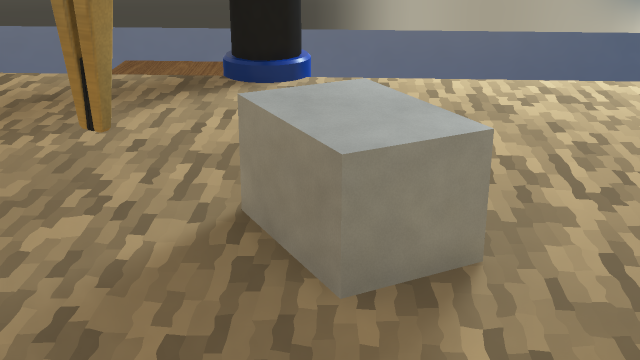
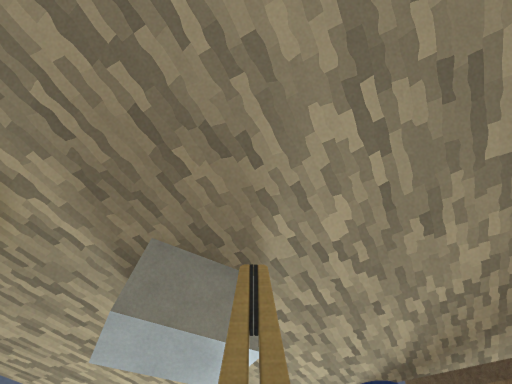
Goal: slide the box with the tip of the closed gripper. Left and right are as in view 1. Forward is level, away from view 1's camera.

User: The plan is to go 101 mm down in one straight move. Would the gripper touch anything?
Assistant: Yes
